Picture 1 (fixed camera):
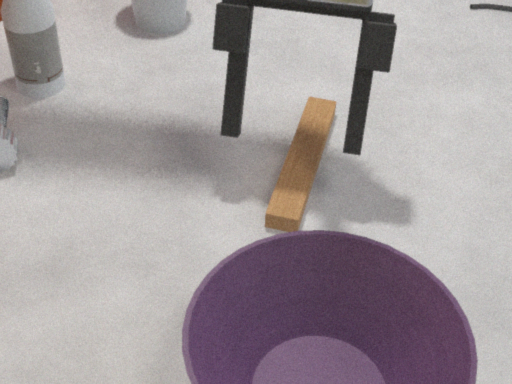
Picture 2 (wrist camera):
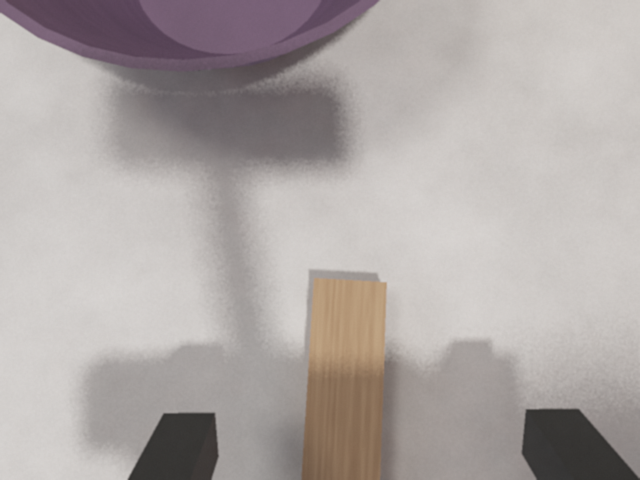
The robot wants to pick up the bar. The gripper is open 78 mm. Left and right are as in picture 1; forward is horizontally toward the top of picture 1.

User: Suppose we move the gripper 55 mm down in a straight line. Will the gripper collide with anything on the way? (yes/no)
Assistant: yes
